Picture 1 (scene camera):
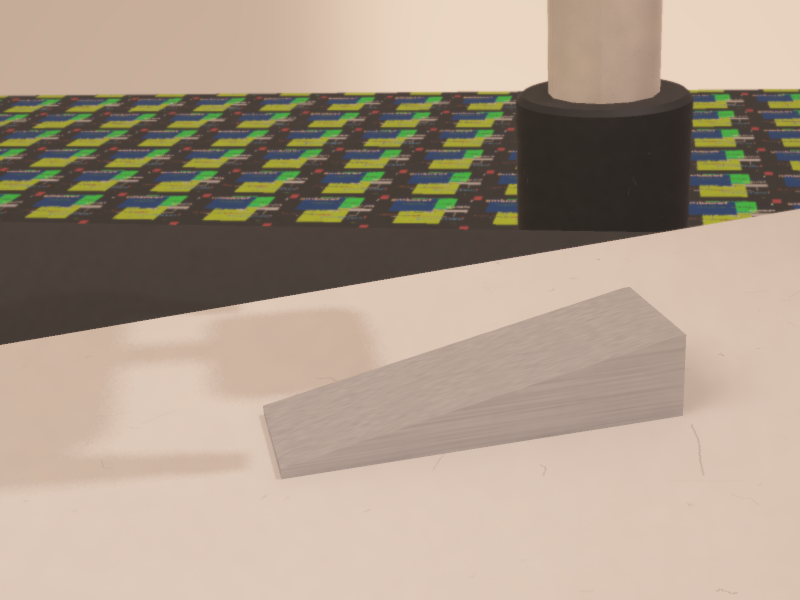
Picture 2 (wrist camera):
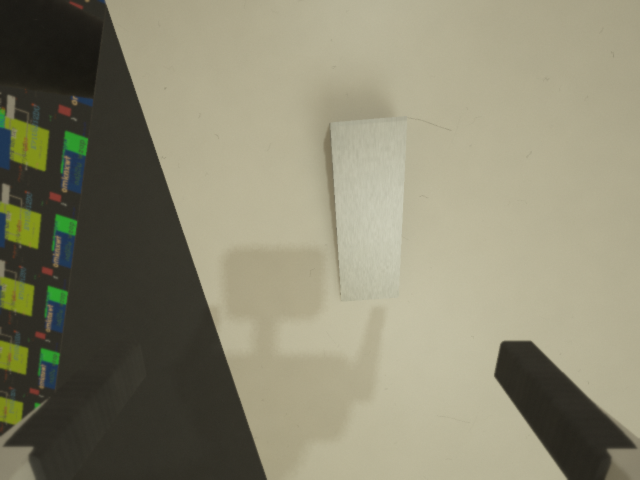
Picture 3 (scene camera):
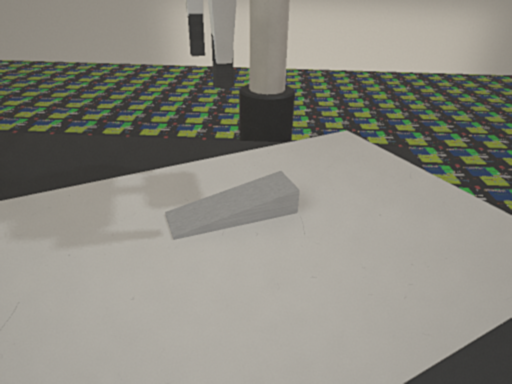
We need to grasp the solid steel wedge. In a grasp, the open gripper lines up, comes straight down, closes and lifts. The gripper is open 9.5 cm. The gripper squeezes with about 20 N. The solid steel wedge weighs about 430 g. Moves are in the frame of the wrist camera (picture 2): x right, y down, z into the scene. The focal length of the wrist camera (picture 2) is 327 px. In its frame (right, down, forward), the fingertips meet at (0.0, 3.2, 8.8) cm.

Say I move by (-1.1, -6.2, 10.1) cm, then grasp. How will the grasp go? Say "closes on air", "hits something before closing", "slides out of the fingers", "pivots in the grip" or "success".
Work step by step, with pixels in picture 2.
Open fingertips: (218, 188) and (382, 188)
Their height above the table: 0.2 cm
Way in: a finger hits the solid steel wedge at (391, 182).
Answer: hits something before closing
